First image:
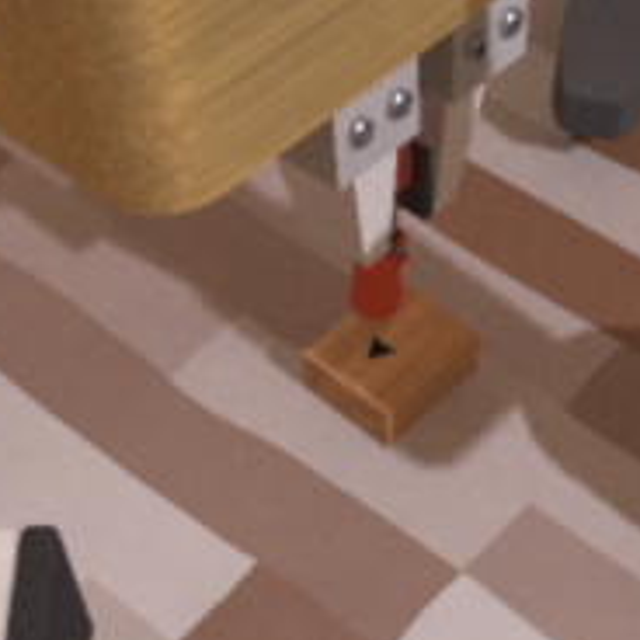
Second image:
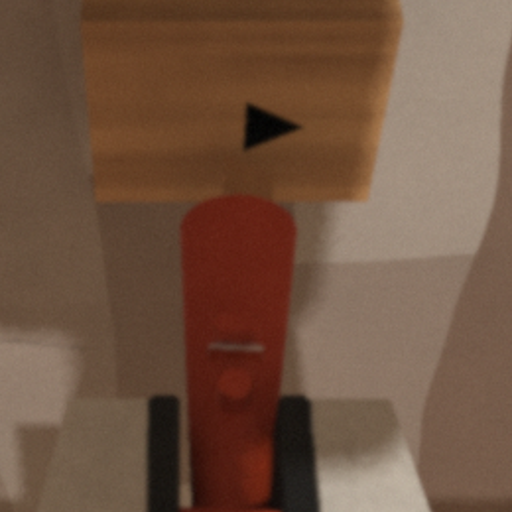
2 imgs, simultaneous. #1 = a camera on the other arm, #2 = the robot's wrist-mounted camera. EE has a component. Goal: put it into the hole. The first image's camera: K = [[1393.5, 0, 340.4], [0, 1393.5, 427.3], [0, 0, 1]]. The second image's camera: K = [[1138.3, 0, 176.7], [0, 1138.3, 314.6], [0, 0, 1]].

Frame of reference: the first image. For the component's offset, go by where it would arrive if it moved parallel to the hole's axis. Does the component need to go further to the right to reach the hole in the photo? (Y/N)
Y
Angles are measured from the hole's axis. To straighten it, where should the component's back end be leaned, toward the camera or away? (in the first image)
It should be leaned toward the camera.
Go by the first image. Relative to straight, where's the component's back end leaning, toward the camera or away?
It's leaning away from the camera.
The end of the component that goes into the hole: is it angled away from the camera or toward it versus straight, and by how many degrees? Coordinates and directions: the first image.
Toward the camera, 3°
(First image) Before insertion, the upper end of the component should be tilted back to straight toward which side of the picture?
Left
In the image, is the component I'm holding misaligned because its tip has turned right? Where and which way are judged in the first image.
No
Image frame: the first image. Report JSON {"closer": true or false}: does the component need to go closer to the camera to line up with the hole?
{"closer": true}
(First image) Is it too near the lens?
No
